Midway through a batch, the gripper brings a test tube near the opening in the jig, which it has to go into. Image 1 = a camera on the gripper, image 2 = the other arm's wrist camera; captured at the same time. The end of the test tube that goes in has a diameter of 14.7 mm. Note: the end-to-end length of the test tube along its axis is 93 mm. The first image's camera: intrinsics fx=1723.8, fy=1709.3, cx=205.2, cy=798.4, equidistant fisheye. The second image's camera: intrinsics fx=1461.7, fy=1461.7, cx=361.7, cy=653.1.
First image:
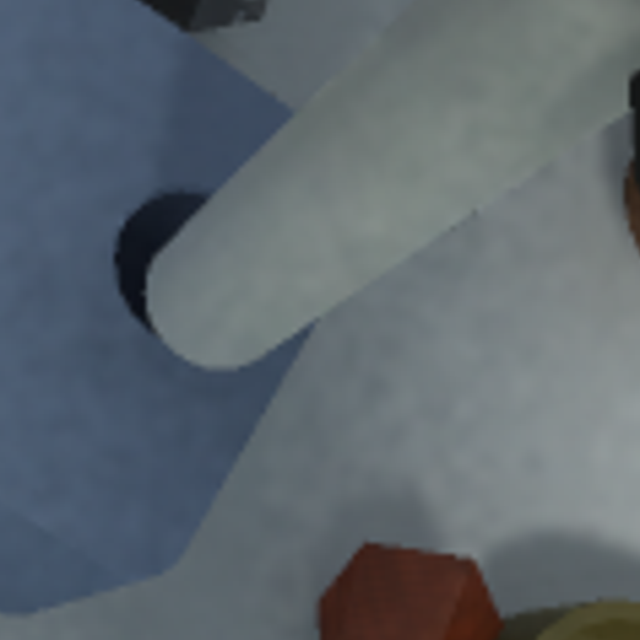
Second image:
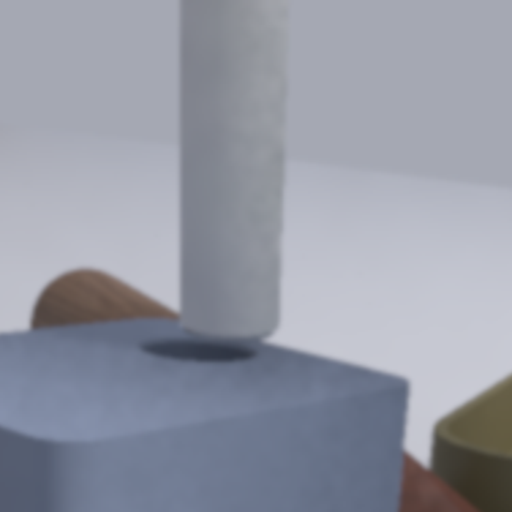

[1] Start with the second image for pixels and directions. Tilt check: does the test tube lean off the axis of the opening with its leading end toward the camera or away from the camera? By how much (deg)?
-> 4° away
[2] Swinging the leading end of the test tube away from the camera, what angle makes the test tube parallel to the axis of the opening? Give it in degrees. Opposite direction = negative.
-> -4
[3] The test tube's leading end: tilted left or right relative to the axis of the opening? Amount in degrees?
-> 2° right
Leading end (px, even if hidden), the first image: (213,301)
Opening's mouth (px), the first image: (194,266)
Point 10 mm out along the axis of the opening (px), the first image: (233,239)
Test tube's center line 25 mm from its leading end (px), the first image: (306,223)
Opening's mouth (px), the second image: (197,349)
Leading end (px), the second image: (229,330)
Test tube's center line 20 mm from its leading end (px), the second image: (231,189)
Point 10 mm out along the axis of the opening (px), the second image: (200,280)
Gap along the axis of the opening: 3 mm
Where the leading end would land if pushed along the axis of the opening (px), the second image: (228,352)
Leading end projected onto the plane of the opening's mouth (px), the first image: (201,308)
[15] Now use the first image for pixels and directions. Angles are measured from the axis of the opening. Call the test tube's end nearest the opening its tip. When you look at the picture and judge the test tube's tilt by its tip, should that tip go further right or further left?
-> The tip should go further left.
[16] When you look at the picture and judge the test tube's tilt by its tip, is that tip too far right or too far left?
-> The tip is too far right.
